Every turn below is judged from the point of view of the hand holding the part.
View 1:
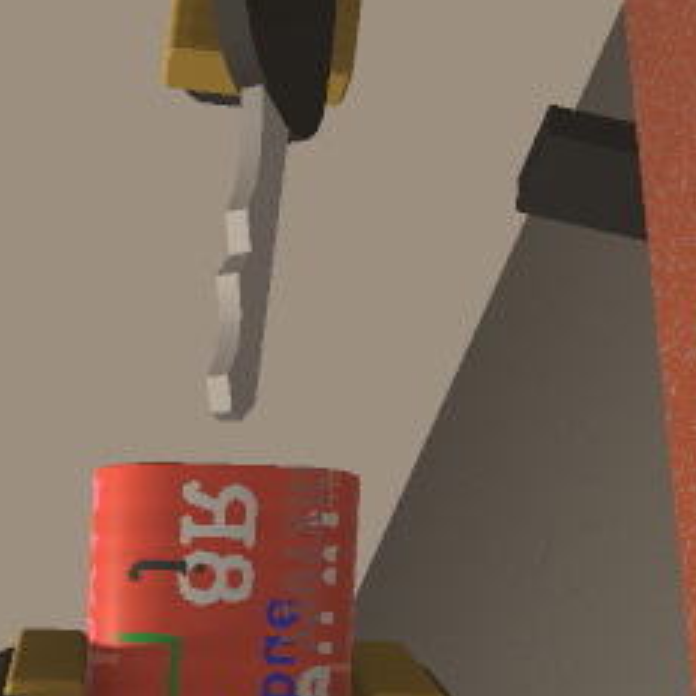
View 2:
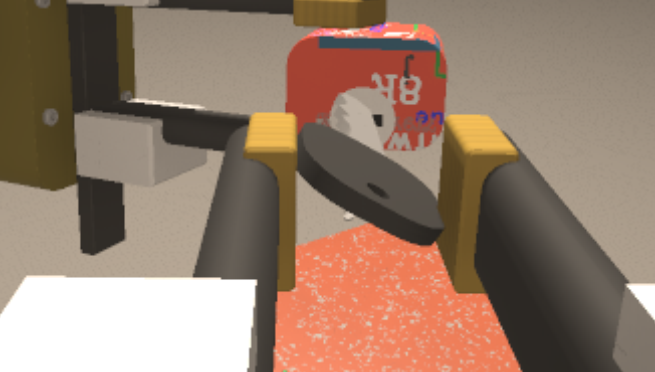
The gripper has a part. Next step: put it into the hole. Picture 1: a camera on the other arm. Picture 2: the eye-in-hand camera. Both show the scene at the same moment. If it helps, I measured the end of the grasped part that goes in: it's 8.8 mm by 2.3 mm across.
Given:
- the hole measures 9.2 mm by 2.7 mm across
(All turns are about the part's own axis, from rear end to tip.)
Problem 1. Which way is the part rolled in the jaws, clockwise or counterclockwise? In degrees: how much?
Clockwise, 29 degrees
